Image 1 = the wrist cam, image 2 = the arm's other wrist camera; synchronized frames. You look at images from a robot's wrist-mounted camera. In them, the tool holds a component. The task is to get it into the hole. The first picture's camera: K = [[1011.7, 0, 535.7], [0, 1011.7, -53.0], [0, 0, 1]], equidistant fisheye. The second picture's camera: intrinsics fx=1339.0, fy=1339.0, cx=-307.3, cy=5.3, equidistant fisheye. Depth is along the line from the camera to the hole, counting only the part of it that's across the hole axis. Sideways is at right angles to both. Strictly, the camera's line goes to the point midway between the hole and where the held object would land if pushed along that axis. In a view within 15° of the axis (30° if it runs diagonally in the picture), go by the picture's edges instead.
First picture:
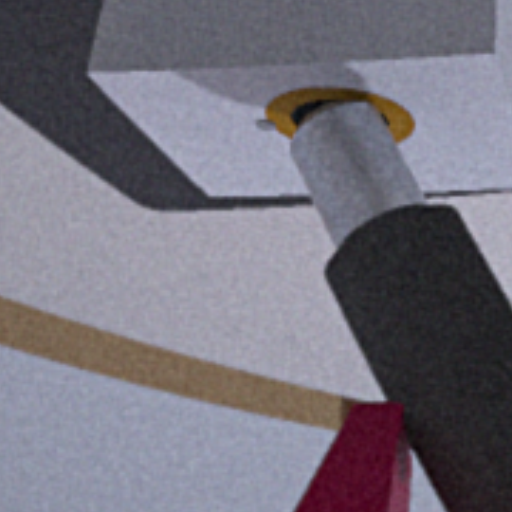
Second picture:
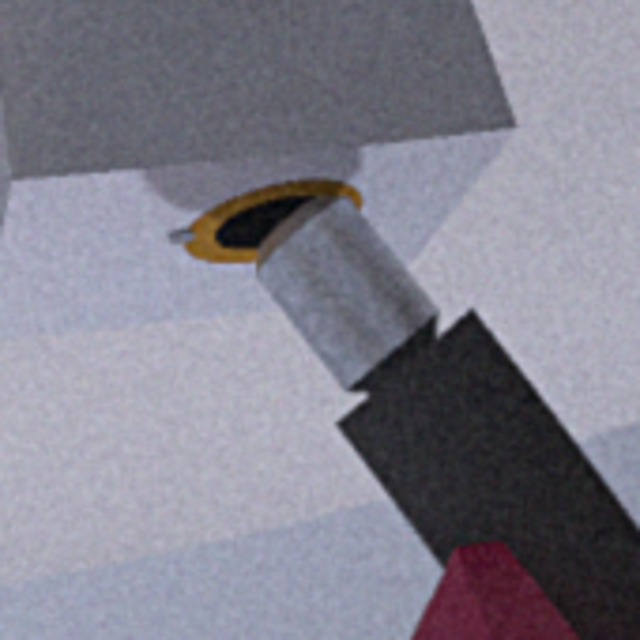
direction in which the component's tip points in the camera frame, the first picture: [-0.49, -0.70, 0.52]
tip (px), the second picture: [290, 223]
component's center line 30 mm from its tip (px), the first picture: [477, 403]

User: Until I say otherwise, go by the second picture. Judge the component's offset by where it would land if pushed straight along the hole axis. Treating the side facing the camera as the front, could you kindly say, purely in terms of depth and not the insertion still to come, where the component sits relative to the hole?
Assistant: In front of it

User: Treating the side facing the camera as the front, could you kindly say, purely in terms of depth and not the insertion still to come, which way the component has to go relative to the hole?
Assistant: Toward the back
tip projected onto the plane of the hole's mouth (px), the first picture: [331, 105]

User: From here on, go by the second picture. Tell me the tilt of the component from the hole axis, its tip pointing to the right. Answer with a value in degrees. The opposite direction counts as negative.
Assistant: -25
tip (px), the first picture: [329, 121]
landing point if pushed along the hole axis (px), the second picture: [286, 203]
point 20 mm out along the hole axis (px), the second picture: [324, 468]
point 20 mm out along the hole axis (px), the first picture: [324, 319]
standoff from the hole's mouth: 1.7 mm
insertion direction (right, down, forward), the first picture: [-0.01, -0.82, 0.58]
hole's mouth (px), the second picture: [273, 223]
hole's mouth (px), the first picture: [339, 120]
